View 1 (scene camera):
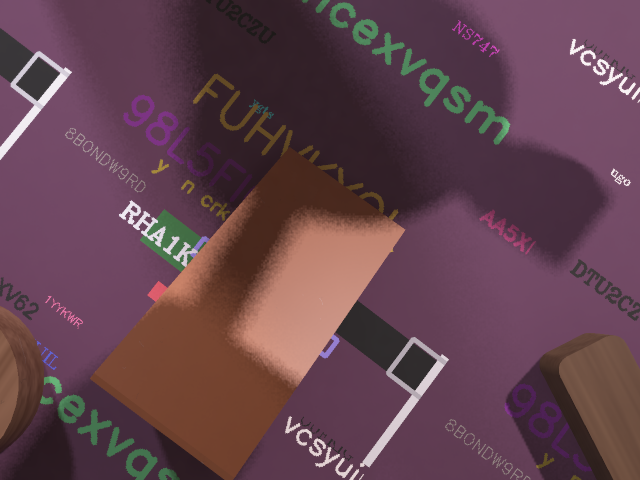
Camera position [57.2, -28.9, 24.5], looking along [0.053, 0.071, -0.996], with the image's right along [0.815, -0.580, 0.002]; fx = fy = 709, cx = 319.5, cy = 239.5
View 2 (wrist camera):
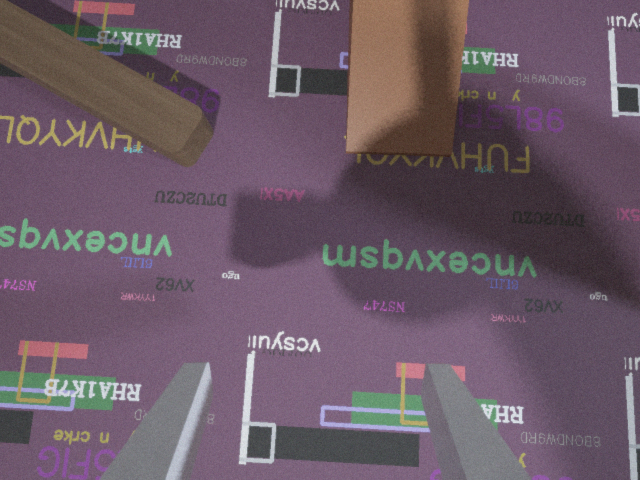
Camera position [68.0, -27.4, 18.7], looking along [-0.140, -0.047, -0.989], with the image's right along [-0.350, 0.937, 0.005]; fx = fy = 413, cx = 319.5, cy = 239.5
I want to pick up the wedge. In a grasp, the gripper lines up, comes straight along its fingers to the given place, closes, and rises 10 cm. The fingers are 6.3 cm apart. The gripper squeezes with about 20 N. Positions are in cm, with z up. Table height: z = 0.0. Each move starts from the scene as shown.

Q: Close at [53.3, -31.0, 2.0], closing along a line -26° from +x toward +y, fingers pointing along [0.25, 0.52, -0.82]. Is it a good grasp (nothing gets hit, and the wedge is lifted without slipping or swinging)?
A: No

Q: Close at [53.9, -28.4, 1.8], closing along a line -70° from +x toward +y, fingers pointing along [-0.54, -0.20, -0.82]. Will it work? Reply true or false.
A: true

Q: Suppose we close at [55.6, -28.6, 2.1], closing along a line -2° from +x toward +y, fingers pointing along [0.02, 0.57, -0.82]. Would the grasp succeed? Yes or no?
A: No

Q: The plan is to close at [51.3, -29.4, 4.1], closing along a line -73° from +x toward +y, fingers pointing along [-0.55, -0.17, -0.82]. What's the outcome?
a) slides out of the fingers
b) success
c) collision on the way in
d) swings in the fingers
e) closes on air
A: b

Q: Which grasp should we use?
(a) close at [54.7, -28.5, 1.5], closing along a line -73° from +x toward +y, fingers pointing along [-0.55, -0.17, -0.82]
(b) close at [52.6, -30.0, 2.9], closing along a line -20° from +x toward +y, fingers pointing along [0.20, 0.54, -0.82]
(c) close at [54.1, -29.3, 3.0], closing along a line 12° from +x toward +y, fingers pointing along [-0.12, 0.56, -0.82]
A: (a)

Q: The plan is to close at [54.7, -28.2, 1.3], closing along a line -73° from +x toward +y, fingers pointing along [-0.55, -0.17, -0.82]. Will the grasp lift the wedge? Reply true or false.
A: true

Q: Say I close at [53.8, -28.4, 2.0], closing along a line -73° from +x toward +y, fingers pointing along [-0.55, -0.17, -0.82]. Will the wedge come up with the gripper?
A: Yes
